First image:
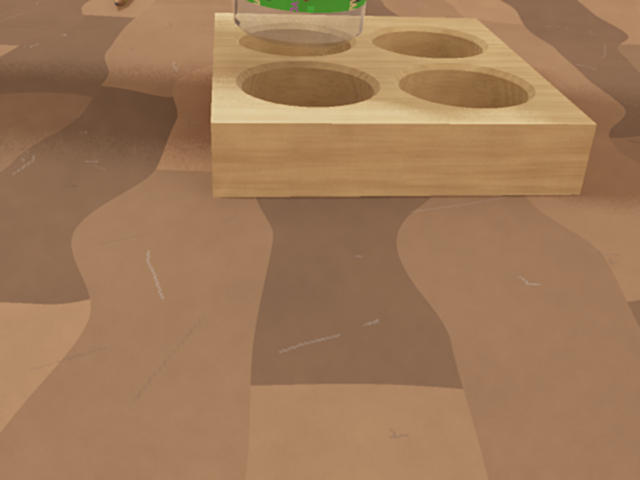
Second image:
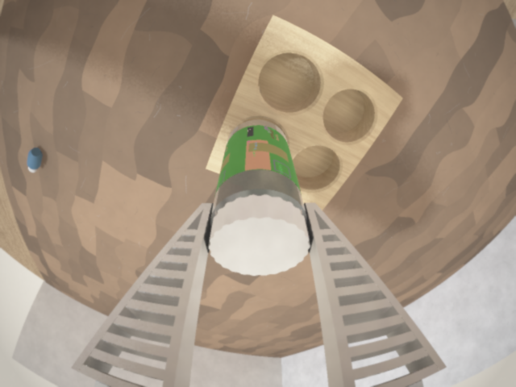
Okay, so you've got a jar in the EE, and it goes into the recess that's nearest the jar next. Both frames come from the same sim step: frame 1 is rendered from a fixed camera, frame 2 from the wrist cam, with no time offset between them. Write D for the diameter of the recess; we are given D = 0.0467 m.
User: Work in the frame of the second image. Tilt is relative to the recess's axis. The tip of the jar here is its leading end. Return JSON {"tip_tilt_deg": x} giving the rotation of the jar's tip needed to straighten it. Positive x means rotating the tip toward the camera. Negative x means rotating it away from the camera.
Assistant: {"tip_tilt_deg": -2.8}
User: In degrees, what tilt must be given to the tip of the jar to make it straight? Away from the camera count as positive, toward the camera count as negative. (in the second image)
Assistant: +2.8°
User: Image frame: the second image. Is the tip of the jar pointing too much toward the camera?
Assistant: Yes
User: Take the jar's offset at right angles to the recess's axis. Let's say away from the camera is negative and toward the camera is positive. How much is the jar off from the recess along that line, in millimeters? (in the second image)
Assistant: +6.7 mm
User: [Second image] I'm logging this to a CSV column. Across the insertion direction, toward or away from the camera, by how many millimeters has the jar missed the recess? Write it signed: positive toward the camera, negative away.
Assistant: 6.7
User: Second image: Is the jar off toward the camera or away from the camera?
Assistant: toward the camera
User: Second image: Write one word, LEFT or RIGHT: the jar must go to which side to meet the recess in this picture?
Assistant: RIGHT
